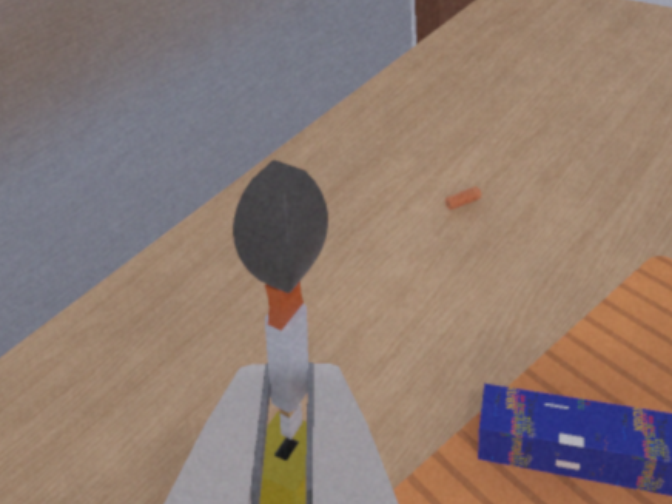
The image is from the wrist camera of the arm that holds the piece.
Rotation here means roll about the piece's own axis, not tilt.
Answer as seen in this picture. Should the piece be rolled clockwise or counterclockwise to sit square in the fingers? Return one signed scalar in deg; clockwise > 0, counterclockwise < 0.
-31.2
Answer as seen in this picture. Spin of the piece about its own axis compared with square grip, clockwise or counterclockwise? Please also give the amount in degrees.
clockwise, 31.2°
